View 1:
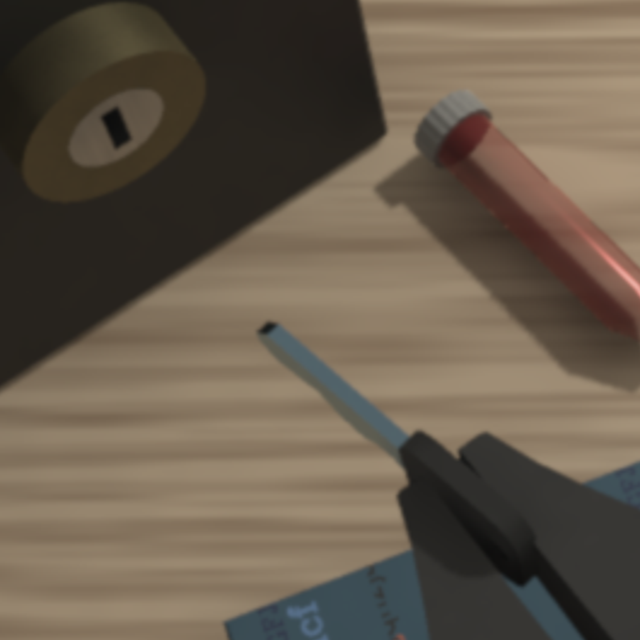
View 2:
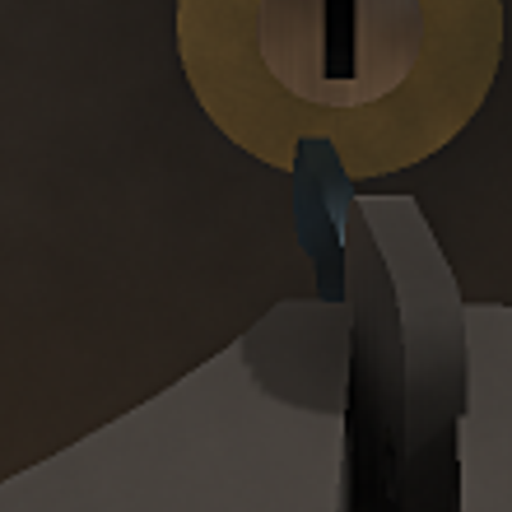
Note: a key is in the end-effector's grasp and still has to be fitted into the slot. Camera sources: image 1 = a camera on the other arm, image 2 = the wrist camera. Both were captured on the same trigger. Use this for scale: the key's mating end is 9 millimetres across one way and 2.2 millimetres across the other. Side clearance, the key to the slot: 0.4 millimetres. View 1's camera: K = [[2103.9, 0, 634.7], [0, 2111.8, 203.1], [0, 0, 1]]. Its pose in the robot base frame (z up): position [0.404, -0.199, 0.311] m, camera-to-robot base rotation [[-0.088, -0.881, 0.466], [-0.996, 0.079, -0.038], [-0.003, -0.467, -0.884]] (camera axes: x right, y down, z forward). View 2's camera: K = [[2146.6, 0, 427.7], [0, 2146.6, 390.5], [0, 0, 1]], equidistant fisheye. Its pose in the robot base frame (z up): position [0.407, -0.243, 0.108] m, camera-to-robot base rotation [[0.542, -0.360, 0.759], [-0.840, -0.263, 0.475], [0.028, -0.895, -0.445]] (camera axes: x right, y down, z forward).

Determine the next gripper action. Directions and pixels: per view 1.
Tilt the key's rear end 11 deg left, pivoting on its tip. Move the key 0.8 mm right. Then guide it straight in.
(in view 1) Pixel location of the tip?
(263, 330)
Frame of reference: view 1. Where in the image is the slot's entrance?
(116, 127)
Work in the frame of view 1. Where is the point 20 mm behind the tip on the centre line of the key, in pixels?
(368, 421)
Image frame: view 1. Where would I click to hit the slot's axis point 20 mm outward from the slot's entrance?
(192, 227)
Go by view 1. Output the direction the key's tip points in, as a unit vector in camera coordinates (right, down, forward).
[-0.75, -0.57, 0.34]
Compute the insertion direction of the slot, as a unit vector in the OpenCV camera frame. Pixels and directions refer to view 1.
[-0.61, -0.70, 0.37]
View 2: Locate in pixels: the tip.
(307, 182)
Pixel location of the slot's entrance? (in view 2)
(339, 27)
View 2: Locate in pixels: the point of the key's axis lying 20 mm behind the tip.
(349, 286)
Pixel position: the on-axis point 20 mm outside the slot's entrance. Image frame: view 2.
(329, 98)
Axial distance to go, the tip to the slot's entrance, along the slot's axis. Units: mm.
39.3 mm
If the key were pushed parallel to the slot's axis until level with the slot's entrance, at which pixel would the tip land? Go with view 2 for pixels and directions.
(330, 27)
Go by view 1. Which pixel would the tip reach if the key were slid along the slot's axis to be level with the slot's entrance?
(111, 130)
